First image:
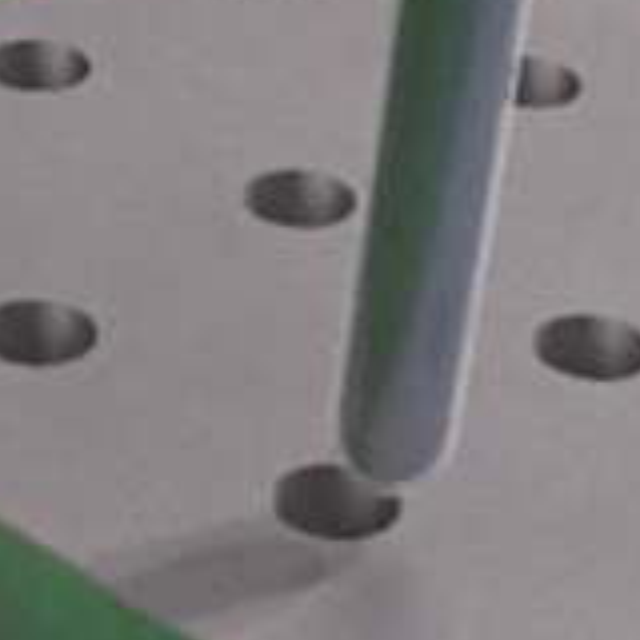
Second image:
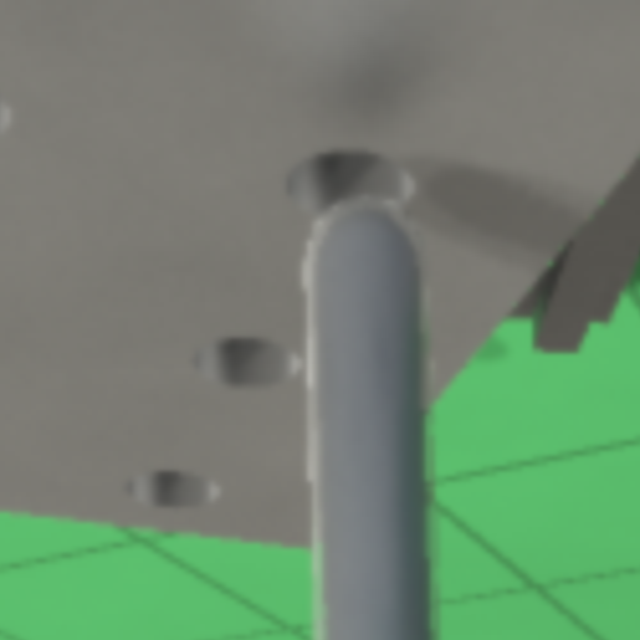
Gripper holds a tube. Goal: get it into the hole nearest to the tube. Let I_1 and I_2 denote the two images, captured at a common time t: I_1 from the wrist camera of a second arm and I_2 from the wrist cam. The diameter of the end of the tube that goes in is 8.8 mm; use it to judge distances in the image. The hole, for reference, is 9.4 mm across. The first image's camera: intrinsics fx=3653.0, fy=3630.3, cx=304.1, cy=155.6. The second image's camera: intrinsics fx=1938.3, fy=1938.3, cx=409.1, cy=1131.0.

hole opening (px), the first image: (336,501)
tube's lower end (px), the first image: (384,481)
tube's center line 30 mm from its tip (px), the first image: (441,116)
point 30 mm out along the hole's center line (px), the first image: (370,132)
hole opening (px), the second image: (349,186)
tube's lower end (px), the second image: (364,207)
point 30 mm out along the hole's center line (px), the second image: (351,581)
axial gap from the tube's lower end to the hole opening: 3.7 mm
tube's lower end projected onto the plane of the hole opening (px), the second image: (364,158)
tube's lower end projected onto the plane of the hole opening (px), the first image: (379,524)
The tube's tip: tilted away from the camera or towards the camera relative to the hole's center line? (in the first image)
away
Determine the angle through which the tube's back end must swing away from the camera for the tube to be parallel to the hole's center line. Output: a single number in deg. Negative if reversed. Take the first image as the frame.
2
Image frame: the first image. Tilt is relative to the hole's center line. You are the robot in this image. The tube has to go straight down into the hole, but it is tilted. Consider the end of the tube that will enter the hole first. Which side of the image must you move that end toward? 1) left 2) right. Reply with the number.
2
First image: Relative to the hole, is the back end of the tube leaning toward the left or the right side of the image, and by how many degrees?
Toward the right side, 2 degrees
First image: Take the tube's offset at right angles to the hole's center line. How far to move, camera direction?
2.3 mm away from the camera.
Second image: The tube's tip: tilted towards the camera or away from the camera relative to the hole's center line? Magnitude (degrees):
away, 3°
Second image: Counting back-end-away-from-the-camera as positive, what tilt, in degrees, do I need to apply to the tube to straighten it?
3 degrees
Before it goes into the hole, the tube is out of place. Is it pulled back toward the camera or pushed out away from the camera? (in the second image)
Pulled back
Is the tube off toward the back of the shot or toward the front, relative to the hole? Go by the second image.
Toward the front
